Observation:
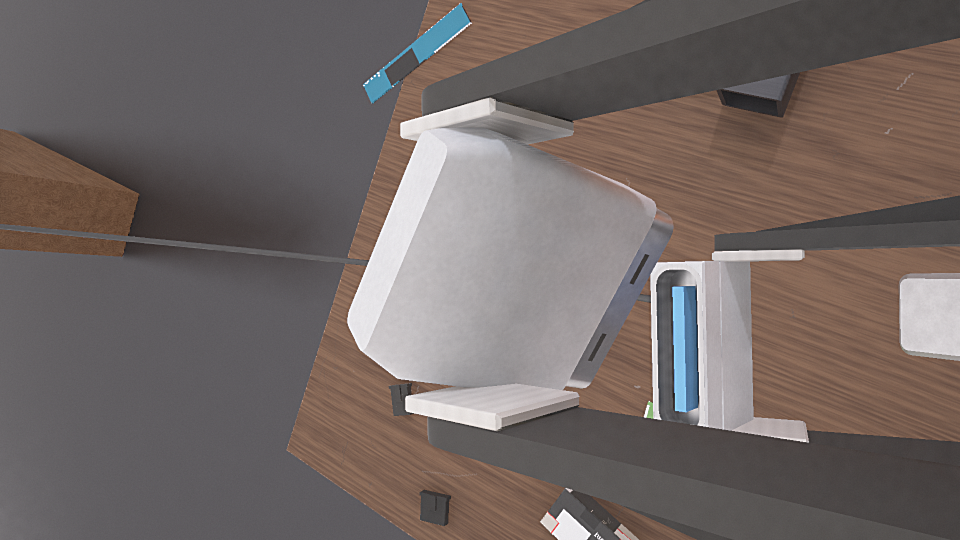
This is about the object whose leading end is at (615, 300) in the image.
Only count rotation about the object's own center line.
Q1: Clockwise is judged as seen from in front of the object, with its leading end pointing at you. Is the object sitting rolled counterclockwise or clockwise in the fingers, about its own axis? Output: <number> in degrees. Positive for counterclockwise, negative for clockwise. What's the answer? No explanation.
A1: 28
